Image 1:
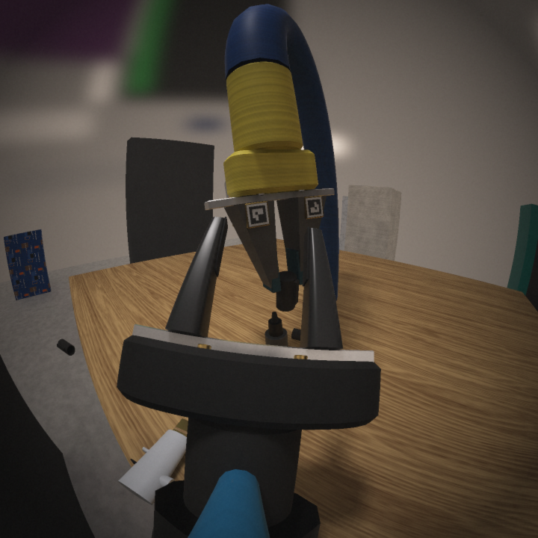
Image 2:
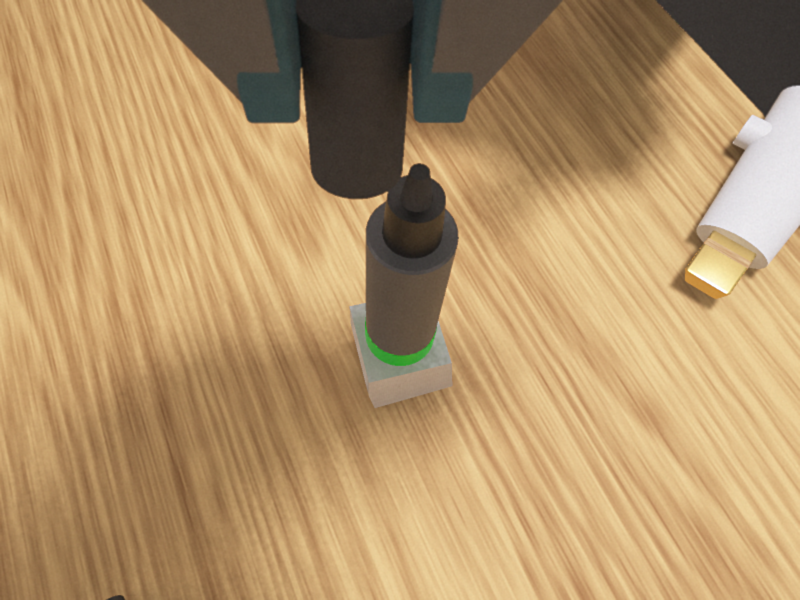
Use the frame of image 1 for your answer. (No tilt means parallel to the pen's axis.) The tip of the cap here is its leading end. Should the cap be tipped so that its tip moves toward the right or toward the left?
Its tip should move toward the right.

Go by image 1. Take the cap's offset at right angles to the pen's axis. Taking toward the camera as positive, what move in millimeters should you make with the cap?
6.1 mm

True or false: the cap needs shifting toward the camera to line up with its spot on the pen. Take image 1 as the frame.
True

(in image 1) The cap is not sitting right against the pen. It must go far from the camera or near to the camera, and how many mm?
Near to the camera, by 6.1 mm.

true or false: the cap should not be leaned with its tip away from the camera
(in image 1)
true

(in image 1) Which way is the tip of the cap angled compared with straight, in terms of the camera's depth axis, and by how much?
Away from the camera, 9°

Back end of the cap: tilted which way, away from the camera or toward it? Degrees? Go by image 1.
Toward the camera, 9°

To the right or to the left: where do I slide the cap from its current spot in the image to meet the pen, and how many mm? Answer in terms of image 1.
To the left, 10.4 mm

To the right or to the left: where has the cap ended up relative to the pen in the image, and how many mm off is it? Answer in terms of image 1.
To the right, 10.4 mm
